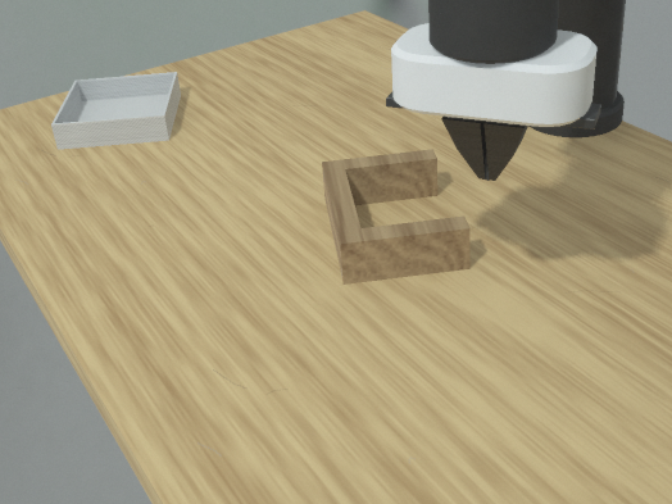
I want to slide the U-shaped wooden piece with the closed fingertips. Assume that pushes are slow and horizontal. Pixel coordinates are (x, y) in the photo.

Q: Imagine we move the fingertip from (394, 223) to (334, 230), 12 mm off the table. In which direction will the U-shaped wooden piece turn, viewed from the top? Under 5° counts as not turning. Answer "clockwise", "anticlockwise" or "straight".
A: clockwise
